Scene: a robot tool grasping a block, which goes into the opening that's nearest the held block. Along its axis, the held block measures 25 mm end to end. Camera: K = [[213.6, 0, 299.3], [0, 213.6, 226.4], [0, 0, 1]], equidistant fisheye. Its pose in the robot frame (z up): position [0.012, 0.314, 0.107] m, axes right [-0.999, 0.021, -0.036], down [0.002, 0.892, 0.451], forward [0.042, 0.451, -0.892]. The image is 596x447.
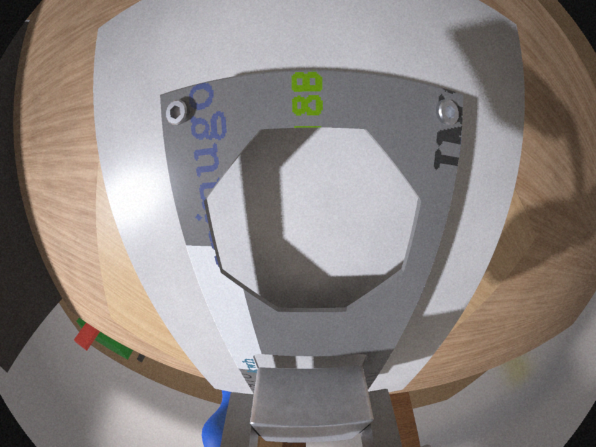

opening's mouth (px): (309, 378)
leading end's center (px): (309, 387)
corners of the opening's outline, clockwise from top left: (251, 353), (369, 353), (350, 391), (267, 390)
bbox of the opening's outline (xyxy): [251, 353, 369, 391]
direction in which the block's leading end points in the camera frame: [0.00, -0.40, 0.92]
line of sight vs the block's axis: 67 degrees
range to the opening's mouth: 11.0 cm
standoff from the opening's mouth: 4 mm
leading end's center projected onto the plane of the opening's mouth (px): (309, 380)
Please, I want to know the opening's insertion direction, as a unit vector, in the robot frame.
[0.00, 0.00, -1.00]
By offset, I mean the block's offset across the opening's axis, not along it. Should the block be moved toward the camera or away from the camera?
toward the camera
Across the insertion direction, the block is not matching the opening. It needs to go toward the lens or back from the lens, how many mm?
Toward the lens, 4 mm.
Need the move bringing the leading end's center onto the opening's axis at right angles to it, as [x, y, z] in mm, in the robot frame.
[-0.2, -3.6, 0.0]
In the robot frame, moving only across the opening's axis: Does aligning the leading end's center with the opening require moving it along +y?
no
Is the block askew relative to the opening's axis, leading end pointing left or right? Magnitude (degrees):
2 degrees left
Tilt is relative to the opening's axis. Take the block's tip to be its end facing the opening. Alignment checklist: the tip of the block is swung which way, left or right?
left
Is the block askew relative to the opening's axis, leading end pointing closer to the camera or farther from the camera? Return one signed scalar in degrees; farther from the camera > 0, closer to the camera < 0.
+3
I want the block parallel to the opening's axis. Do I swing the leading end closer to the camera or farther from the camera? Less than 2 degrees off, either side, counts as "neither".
closer
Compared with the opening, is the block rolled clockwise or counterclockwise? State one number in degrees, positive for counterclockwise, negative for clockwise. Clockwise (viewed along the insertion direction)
-1
